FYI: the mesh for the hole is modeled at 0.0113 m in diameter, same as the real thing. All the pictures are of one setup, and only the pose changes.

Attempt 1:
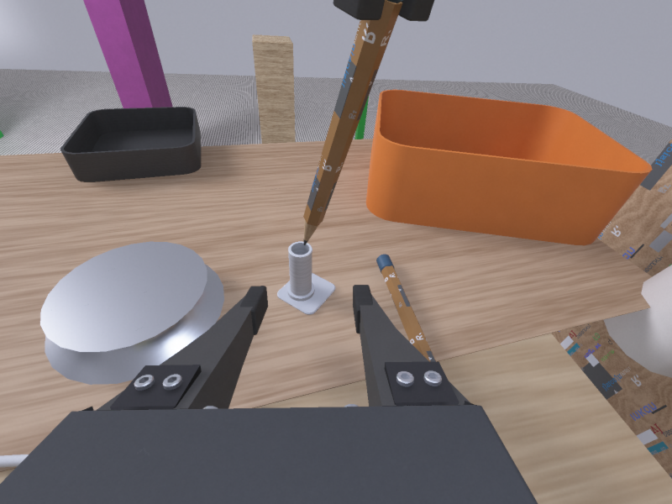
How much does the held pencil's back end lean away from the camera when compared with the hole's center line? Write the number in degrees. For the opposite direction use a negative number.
-12
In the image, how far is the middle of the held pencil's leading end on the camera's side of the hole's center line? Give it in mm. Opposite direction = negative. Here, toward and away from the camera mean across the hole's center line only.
+1.1
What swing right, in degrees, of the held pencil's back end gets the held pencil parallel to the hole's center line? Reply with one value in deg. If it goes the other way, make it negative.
-11
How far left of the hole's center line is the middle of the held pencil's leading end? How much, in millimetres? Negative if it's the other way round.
-2.5
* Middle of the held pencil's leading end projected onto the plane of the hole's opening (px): (304, 249)

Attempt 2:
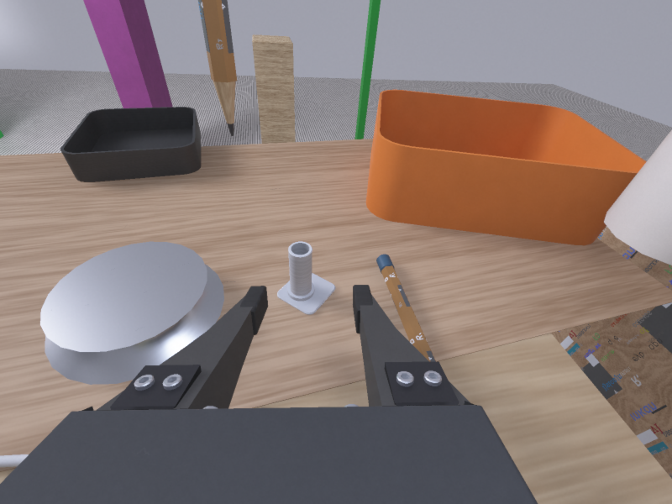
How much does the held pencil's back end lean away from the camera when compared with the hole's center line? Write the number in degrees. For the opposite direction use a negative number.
+2
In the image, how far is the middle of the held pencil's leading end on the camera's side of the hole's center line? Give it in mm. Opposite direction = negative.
-8.0
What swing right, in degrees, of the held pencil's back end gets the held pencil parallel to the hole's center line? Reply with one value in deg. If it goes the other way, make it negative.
0
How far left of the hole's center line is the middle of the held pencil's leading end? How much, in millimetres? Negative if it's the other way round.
+30.0
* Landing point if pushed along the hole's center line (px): (249, 244)

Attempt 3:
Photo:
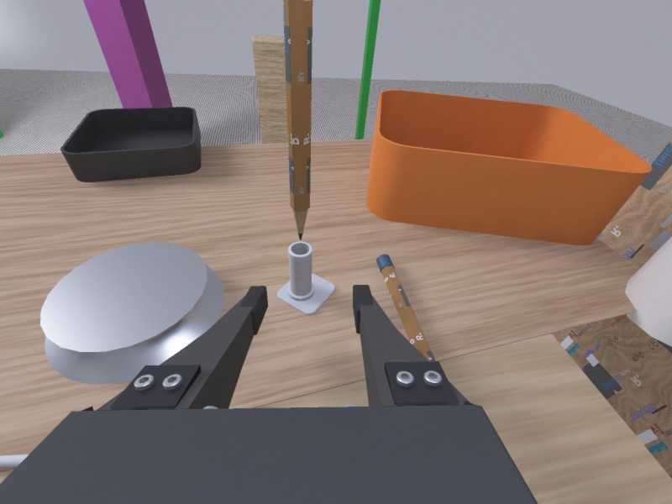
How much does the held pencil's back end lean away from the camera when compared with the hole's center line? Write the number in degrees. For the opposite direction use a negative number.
0
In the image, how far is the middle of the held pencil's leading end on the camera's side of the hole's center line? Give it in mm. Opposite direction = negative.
-0.2
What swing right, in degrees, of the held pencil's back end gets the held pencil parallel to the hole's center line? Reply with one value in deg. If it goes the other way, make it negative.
0
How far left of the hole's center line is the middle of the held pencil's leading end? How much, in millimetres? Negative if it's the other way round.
-0.2
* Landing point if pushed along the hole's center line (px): (300, 248)
